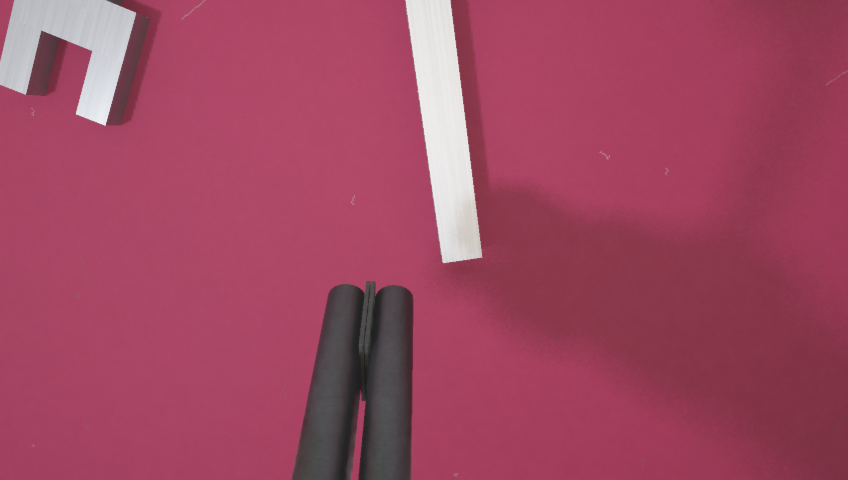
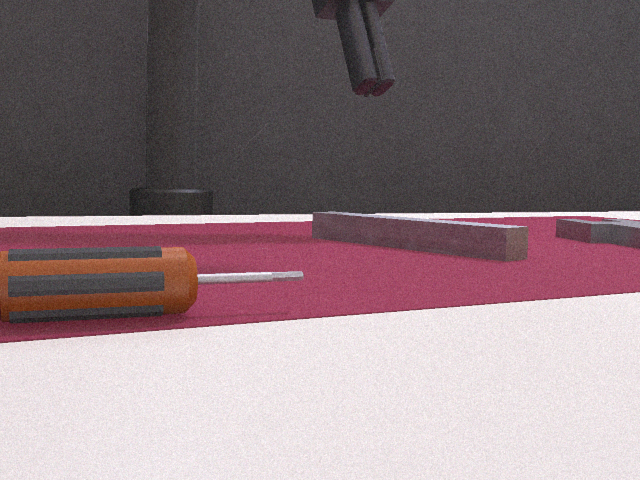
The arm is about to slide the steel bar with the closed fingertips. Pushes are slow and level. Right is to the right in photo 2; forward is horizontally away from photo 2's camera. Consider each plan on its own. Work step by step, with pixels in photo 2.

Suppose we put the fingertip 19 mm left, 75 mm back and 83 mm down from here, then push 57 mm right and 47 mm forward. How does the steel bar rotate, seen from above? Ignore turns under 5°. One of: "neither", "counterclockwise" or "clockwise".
Center of mass: [407, 233]
Path: [346, 226] to [436, 222]
Looking along the push, its line passes 17 mm left of the center of mass.
Pushing on the left turns it clockwise.
Answer: clockwise

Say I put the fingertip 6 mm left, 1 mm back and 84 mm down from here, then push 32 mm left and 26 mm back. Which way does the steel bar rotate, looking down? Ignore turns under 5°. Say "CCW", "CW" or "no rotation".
Center of mass: [407, 233]
Path: [363, 219] to [313, 221]
Looking along the push, its line passes 67 mm right of the center of mass.
Pushing on the right turns it counterclockwise.
Answer: CCW

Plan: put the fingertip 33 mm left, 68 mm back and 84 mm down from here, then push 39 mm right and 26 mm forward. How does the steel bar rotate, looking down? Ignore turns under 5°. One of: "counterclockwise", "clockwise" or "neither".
Center of mass: [407, 233]
Path: [322, 227] to [386, 225]
Looking along the push, its line passes 28 mm left of the center of mass.
Pushing on the left turns it clockwise.
Answer: clockwise

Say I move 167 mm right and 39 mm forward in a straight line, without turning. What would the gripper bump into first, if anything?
Path of the gripper's tip: [374, 88] to [612, 97]
Height above the table: 95 mm to 95 mm
Nothing is in the way.
Answer: Nothing

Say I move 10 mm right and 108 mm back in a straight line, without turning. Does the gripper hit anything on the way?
Path of the gripper's tip: [374, 88] to [408, 67]
Height above the table: 95 mm to 95 mm
Nothing is in the way.
Answer: No
